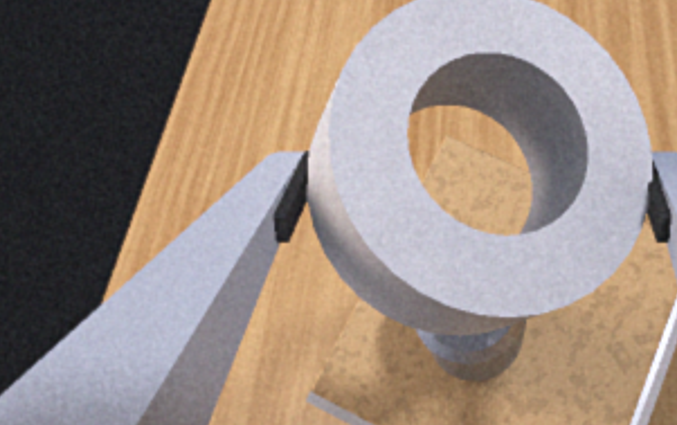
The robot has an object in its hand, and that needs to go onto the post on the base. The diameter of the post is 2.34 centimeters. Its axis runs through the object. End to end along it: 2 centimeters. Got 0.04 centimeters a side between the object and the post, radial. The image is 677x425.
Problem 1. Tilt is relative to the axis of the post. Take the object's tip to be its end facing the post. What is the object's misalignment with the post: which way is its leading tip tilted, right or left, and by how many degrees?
Left, 20 degrees

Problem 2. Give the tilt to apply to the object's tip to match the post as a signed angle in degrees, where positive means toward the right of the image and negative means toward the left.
+20°

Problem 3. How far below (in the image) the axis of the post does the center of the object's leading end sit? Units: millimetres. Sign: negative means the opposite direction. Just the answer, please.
-8.3

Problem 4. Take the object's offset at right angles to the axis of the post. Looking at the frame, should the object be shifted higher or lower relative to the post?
Lower

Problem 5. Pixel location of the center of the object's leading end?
(455, 182)

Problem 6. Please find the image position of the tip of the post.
(468, 299)

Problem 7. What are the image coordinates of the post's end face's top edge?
(469, 250)

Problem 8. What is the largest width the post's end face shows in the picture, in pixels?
101 px

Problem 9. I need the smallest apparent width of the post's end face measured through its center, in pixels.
98 px

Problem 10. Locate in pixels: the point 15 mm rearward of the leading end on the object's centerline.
(488, 151)

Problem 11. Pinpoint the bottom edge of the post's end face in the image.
(467, 351)

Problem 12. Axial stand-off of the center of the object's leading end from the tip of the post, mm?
Unclear when looking along the axis: roughly 33 to 51 mm. A look from the side would settle it.

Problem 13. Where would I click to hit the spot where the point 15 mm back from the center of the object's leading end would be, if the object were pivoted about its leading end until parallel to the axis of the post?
(449, 146)

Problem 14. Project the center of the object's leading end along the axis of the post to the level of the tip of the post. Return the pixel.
(468, 257)
